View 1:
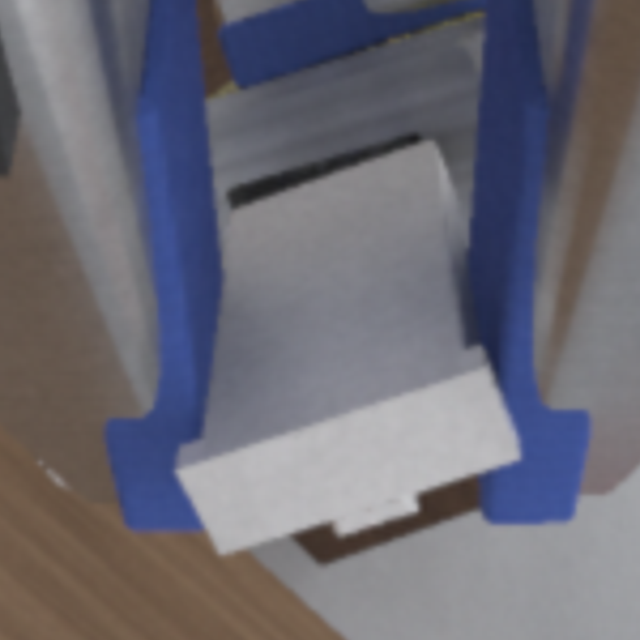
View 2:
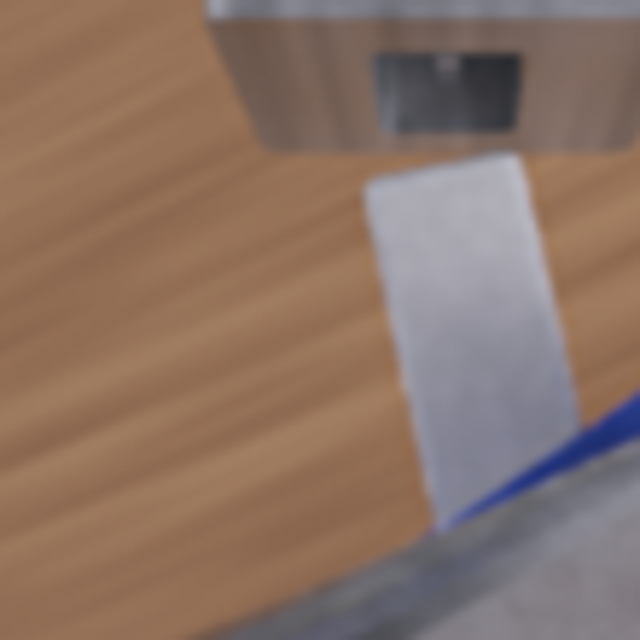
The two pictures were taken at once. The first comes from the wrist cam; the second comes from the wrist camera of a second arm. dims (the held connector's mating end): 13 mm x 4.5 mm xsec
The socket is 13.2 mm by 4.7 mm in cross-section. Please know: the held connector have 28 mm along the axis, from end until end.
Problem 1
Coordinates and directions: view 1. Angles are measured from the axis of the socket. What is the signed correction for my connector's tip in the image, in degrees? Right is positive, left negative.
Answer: 11°
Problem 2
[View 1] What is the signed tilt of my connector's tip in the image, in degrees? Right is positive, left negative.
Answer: -11°
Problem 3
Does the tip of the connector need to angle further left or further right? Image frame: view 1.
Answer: Further right
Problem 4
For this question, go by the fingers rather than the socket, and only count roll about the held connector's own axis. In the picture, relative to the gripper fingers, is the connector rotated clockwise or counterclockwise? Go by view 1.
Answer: It's rotated counterclockwise.
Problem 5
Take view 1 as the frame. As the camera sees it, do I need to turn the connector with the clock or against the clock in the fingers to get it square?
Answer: with
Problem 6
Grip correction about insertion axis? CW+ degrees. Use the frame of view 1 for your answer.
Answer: +20°
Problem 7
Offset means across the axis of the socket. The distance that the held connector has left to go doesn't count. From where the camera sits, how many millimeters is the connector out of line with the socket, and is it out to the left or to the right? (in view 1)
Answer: 1.6 mm, to the right
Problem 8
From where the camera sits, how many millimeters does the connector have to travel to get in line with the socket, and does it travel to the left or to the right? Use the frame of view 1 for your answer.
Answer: 1.6 mm, to the left
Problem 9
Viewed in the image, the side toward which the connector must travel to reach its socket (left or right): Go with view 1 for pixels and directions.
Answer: Left
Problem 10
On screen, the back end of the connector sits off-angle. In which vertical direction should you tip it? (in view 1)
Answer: Up
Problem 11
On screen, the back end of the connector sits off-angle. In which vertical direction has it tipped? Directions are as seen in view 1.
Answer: Down
